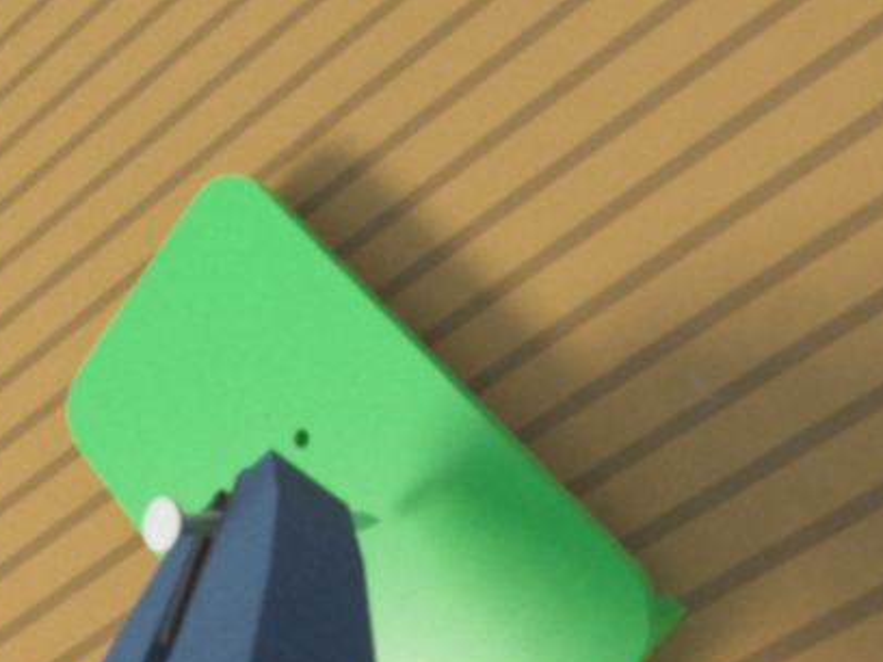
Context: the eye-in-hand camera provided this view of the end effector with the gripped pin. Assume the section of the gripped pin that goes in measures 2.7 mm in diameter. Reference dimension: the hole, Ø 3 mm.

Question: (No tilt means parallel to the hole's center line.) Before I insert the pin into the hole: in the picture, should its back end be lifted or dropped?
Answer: Dropped

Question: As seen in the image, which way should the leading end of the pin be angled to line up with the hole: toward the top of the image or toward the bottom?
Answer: top

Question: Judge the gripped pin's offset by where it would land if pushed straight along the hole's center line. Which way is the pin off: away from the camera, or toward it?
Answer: toward

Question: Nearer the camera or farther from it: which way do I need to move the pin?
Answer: Farther from it.

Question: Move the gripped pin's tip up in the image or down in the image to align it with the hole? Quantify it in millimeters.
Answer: 12.3 mm up

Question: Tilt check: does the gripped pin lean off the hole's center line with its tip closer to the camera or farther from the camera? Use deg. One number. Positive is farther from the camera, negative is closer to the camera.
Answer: -5
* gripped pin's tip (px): x=380, y=520
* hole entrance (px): x=301, y=438
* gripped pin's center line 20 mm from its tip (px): x=276, y=522
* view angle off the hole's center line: 38 degrees
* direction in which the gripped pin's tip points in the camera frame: [0.54, 0.20, 0.82]
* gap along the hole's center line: 1.4 mm
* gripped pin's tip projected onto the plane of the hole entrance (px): x=386, y=519
